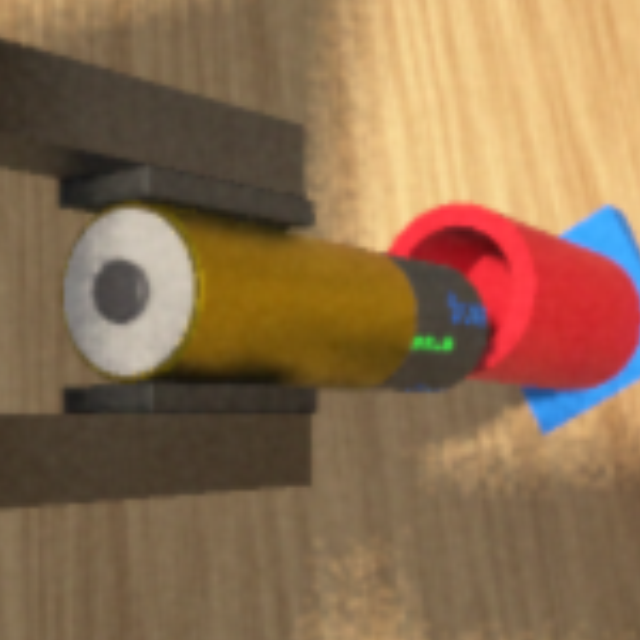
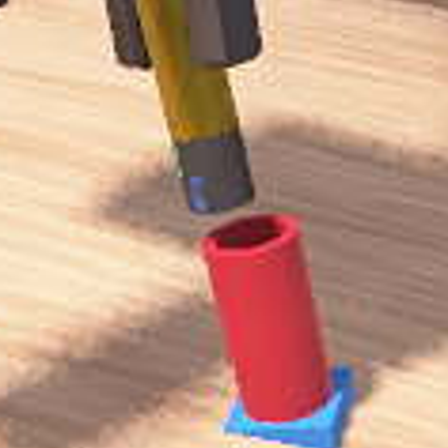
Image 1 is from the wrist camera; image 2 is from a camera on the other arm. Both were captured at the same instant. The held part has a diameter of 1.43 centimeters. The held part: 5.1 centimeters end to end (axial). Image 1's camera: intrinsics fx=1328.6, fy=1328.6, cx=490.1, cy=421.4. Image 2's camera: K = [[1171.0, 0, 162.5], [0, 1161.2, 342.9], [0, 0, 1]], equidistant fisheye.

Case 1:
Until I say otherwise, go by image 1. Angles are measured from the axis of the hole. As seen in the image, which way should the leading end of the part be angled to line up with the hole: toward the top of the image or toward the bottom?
bottom
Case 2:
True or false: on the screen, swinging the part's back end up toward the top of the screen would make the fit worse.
False
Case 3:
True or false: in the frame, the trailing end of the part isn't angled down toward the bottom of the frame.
False
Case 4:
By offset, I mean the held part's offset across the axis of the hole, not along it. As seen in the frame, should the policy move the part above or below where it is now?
Above
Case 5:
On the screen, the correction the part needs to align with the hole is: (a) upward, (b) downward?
(a) upward
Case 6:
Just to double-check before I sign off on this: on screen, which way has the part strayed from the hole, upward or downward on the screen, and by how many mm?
Downward, 4.8 mm
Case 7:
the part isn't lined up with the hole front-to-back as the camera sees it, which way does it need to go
back, away from the camera
